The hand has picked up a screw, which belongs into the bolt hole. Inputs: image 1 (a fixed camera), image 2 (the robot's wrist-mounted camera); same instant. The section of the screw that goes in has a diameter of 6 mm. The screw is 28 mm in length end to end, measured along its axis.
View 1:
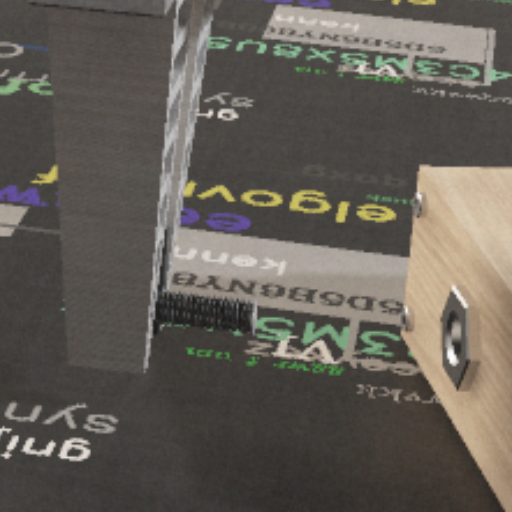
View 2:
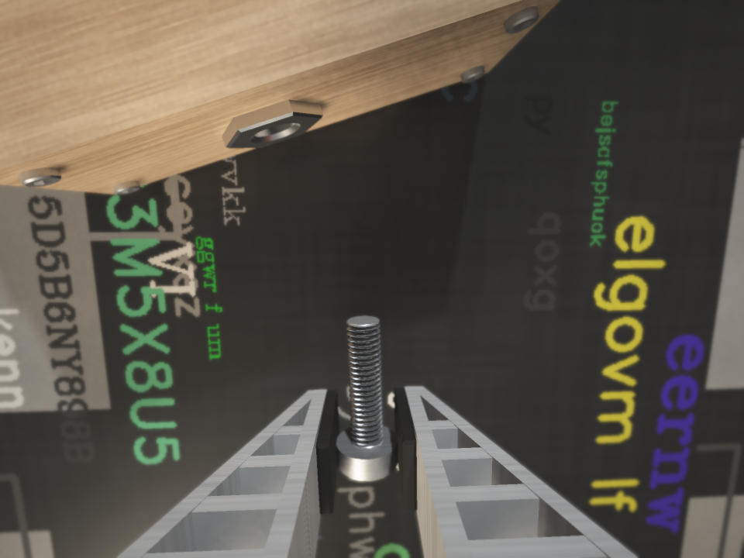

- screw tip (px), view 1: (255, 317)
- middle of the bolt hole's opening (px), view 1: (453, 337)
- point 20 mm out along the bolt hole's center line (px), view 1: (336, 336)
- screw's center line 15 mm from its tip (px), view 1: (164, 307)
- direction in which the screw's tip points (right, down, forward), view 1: [0.99, 0.10, -0.14]
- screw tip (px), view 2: (363, 320)
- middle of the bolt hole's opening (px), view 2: (275, 133)
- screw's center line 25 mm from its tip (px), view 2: (367, 449)
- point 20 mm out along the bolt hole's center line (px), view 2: (314, 244)
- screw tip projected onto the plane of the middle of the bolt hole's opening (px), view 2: (294, 118)
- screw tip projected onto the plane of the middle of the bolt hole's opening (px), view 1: (463, 320)

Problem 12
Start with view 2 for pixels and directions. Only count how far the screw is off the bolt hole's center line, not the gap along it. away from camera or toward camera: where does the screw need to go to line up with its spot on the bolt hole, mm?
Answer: away from camera, 5.3 mm

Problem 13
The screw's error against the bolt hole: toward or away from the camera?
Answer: Toward

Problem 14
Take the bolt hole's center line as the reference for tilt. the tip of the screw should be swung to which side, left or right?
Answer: left

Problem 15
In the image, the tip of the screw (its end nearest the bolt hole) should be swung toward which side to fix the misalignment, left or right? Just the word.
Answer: left
